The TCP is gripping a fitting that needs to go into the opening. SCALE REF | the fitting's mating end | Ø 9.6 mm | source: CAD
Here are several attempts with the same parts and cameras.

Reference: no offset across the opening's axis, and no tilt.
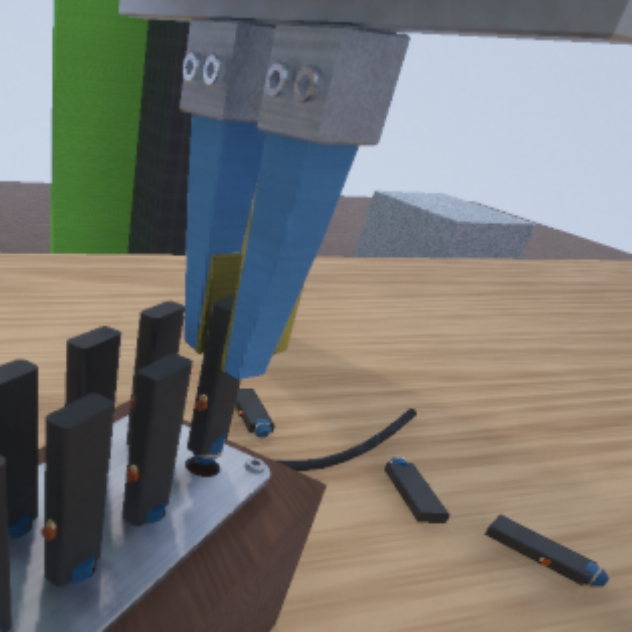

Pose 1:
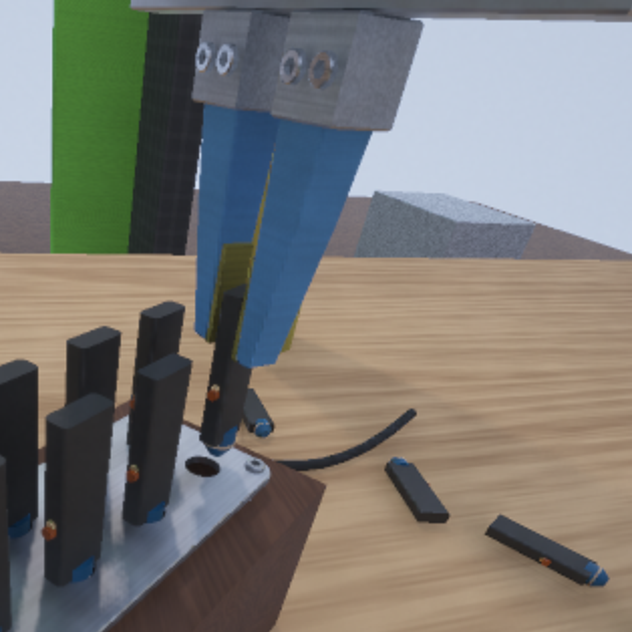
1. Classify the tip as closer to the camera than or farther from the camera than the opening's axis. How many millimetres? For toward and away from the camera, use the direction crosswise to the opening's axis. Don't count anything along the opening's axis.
farther, 2.2 mm

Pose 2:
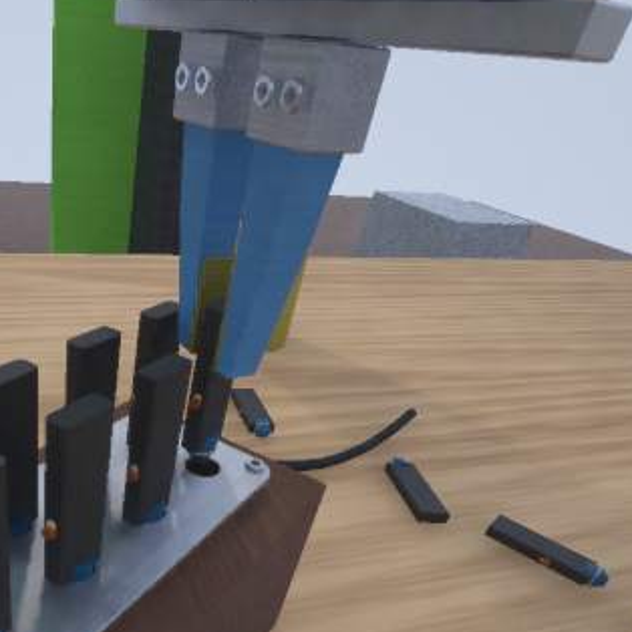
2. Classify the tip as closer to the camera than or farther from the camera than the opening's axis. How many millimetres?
farther, 3.9 mm

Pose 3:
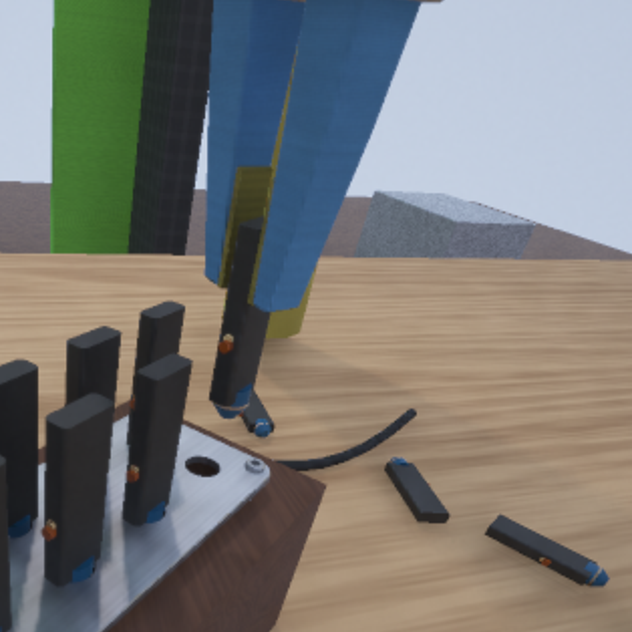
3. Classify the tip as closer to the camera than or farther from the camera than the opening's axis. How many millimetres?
closer, 7.5 mm

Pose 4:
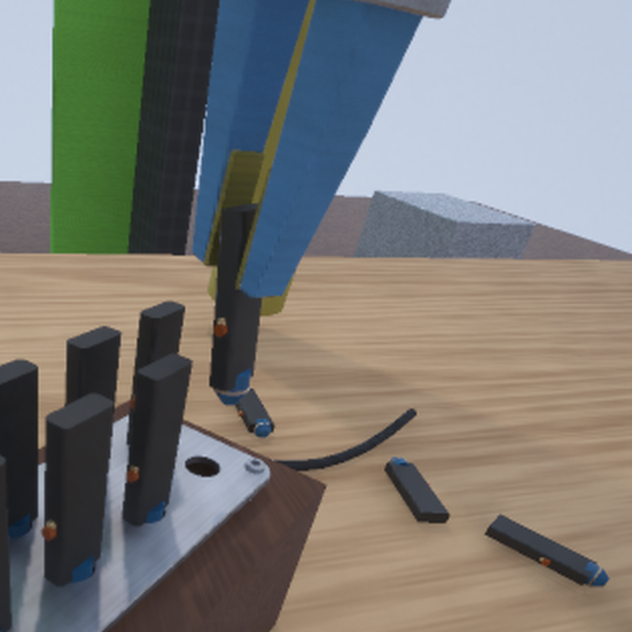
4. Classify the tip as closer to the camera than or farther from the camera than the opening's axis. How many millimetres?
closer, 2.8 mm

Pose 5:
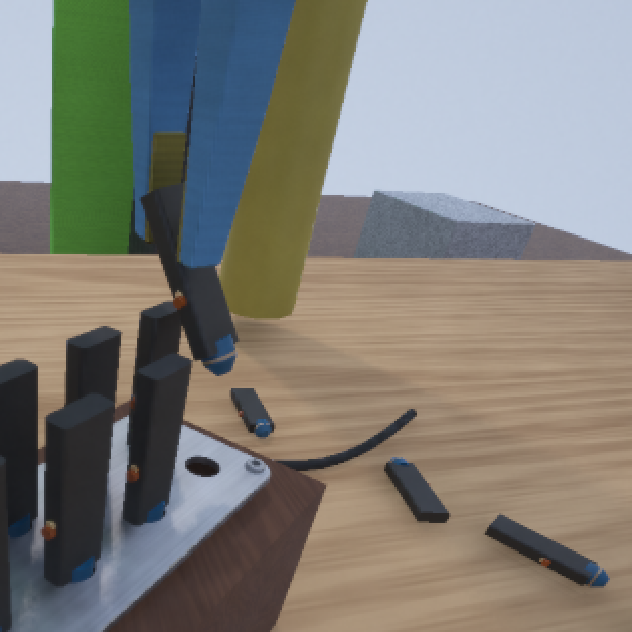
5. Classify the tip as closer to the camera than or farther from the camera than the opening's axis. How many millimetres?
farther, 1.9 mm

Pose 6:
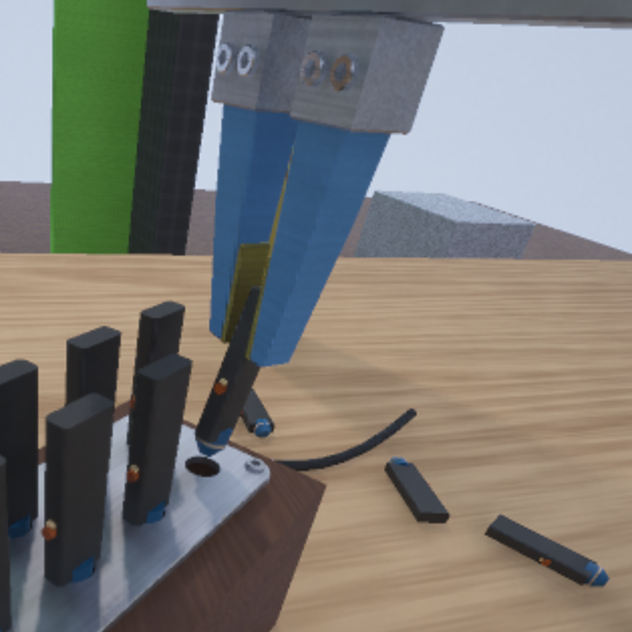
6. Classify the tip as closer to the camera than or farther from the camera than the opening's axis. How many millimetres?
0.0 mm

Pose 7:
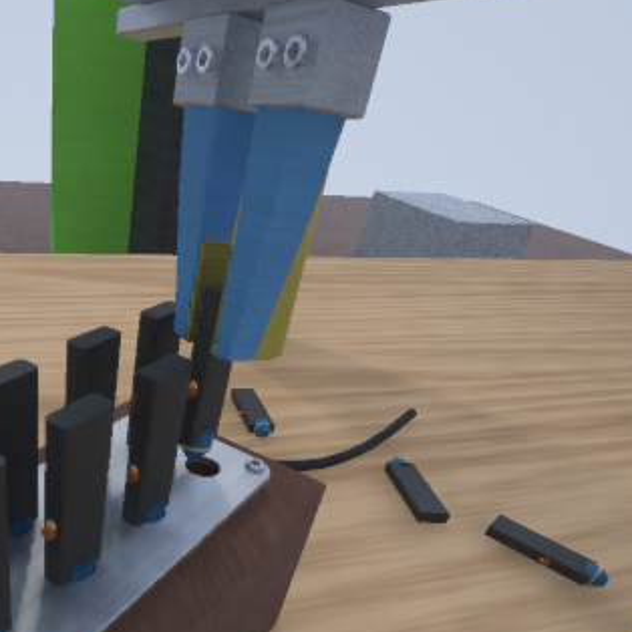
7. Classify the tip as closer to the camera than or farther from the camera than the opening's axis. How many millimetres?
closer, 3.1 mm
